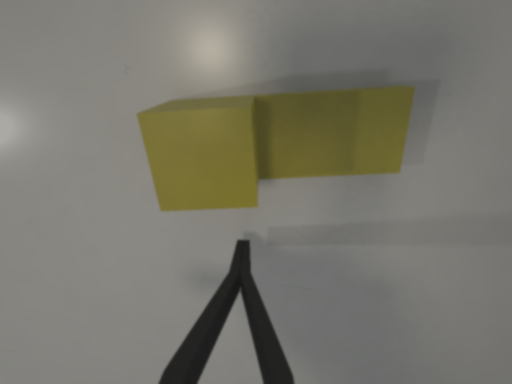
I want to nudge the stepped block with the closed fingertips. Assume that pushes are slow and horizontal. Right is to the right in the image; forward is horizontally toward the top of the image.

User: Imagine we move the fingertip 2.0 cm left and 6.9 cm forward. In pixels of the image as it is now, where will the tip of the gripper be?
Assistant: (203, 147)

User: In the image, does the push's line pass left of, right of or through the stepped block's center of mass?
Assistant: Left of it

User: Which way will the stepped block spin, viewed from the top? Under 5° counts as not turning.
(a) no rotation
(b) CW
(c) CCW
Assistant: b

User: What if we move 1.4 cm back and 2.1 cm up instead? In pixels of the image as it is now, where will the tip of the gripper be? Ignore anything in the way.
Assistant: (241, 288)

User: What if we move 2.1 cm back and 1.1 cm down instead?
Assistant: (245, 263)
